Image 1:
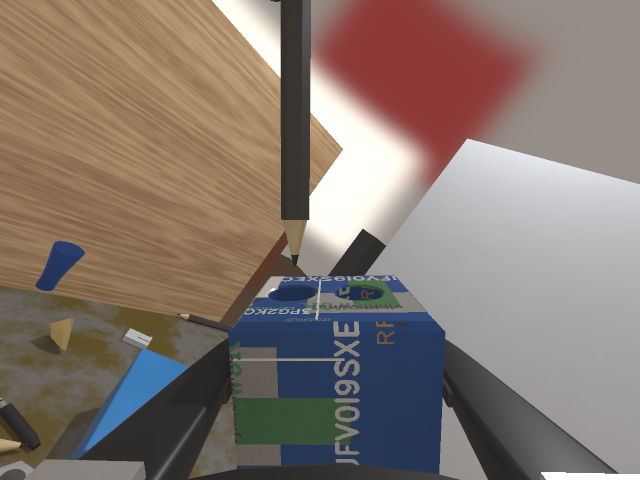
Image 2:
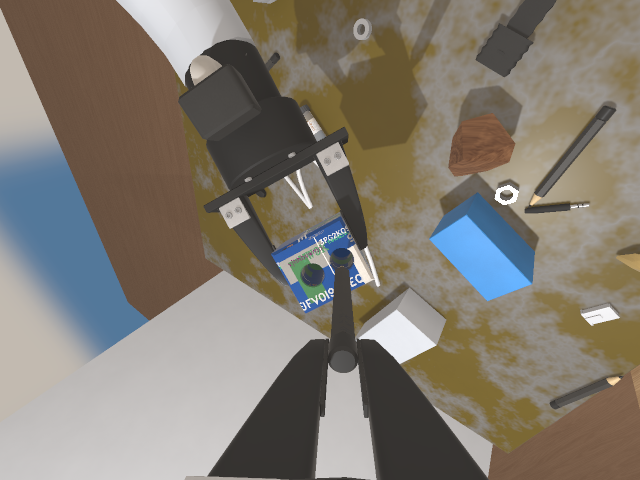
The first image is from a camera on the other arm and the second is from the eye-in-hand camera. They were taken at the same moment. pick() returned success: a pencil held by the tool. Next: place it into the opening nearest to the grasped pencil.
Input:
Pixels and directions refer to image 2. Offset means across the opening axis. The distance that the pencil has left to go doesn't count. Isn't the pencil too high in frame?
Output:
No
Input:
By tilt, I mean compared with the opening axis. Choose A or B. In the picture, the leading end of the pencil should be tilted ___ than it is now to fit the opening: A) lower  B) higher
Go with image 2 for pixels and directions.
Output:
A
